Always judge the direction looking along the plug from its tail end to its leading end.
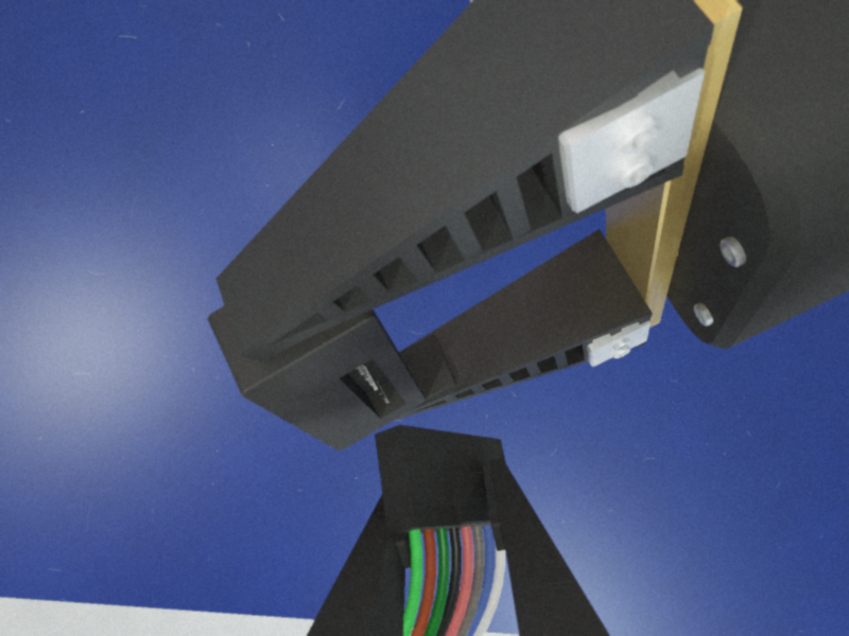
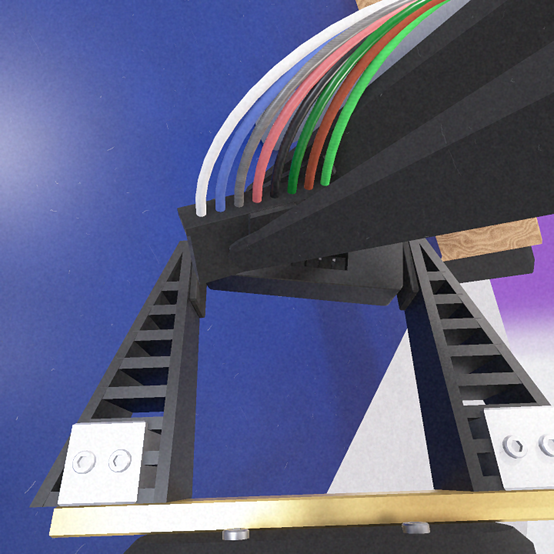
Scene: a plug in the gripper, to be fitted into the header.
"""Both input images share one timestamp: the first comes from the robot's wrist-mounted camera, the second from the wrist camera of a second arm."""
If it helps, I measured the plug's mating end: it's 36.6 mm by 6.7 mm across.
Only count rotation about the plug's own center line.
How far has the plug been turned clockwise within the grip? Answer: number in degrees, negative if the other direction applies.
-29
